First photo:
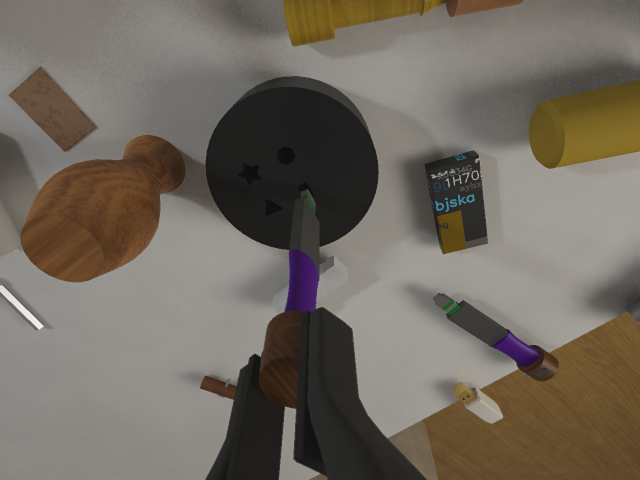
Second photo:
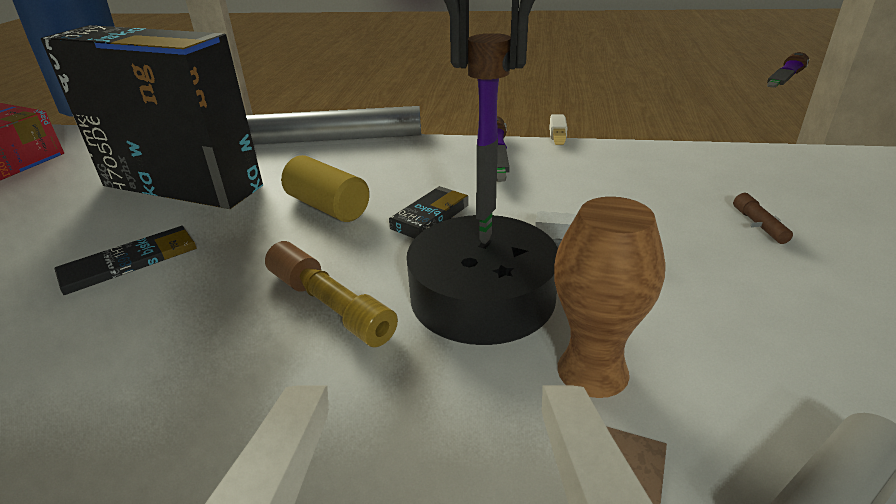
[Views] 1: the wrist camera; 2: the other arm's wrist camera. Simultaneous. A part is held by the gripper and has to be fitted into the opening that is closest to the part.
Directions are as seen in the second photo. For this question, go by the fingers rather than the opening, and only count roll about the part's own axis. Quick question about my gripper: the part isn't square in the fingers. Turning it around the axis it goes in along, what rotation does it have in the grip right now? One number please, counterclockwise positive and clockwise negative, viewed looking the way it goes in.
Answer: -21°

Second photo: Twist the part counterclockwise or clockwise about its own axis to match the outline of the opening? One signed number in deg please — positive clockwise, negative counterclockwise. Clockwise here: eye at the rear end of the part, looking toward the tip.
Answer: -1

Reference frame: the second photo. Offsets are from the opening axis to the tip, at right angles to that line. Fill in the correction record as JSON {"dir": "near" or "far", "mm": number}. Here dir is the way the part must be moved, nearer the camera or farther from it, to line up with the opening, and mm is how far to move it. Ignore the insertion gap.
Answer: {"dir": "near", "mm": 1.3}

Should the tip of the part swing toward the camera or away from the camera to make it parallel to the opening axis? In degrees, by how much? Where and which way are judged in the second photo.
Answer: 2 degrees away

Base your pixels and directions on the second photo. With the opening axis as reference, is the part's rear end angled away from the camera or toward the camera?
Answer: Away

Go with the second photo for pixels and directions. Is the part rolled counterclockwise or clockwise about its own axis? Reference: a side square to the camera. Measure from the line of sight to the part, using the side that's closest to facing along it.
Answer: Clockwise
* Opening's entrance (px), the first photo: [306, 191]
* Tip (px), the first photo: [308, 194]
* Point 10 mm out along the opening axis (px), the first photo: [304, 202]
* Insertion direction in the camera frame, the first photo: [0.01, -0.52, 0.85]
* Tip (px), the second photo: [485, 241]
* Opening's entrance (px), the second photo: [485, 243]
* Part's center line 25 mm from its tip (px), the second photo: [486, 191]
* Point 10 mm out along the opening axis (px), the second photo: [485, 224]
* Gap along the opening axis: 0.2 mm
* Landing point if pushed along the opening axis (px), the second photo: [485, 241]
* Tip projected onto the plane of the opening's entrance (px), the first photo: [308, 194]
